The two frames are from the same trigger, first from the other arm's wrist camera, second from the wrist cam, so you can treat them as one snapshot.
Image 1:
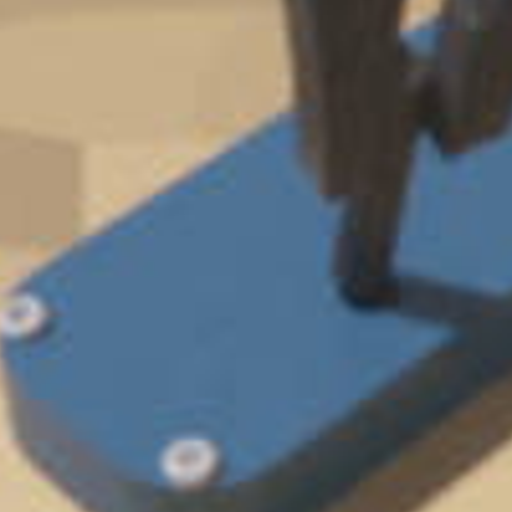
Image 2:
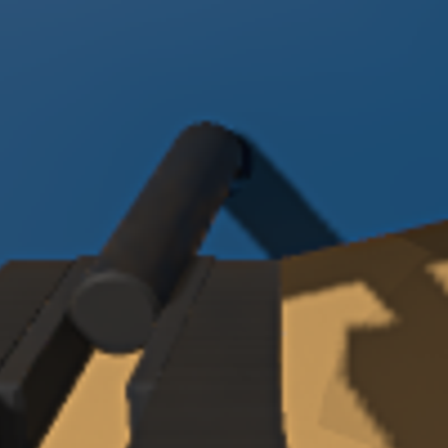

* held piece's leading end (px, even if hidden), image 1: (359, 273)
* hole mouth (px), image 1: (369, 291)
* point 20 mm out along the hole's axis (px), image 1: (369, 159)
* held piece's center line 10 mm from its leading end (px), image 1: (370, 218)
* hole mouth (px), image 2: (218, 162)
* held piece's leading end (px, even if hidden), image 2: (208, 153)
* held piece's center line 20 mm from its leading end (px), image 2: (161, 234)
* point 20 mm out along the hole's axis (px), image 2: (164, 204)
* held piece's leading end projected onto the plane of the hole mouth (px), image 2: (213, 149)
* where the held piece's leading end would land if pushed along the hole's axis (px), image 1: (359, 285)

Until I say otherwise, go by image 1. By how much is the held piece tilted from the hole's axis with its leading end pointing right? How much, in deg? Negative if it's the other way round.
-6

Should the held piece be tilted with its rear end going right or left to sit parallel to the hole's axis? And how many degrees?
6° left

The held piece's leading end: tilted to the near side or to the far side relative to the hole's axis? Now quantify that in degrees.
8° to the far side

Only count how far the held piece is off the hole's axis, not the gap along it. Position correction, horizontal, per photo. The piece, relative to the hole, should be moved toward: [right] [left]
Right

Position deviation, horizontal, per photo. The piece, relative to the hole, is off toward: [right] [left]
Left
